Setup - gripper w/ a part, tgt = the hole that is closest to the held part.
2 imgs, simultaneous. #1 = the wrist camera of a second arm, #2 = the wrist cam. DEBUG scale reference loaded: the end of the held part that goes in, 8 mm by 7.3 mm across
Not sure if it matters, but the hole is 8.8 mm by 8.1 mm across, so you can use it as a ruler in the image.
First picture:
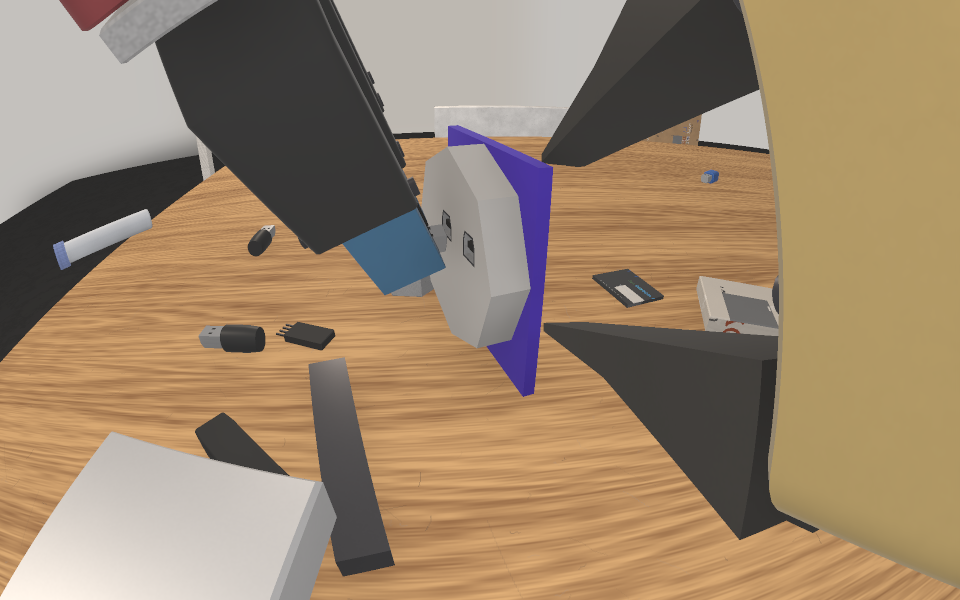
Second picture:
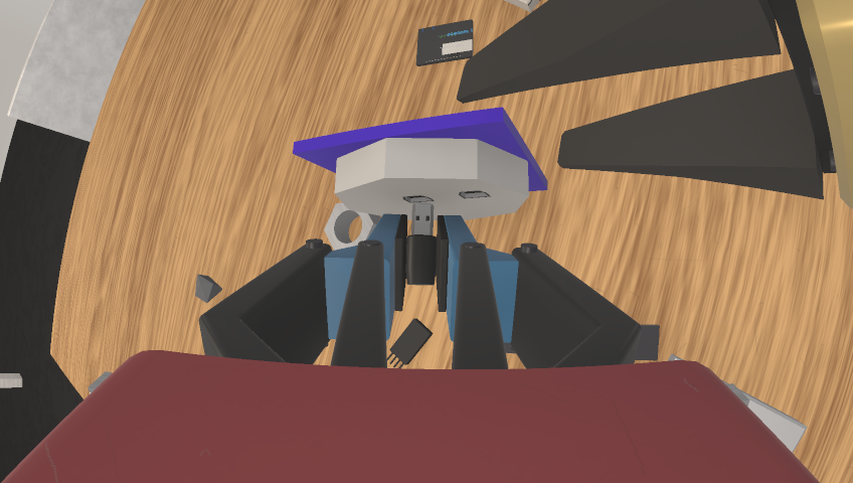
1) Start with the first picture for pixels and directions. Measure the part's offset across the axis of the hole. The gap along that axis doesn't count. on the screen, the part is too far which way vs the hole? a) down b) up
a

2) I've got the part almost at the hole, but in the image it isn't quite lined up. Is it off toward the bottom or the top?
bottom

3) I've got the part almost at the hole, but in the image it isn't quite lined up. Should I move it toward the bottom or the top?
top

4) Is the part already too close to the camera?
No
